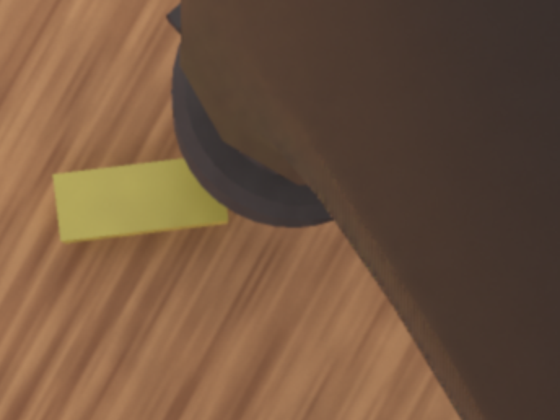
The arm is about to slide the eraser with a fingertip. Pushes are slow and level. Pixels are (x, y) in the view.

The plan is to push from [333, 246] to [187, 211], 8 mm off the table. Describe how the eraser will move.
It slides along with almost no turn.

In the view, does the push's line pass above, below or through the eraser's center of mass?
Through it

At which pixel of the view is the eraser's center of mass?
[141, 199]
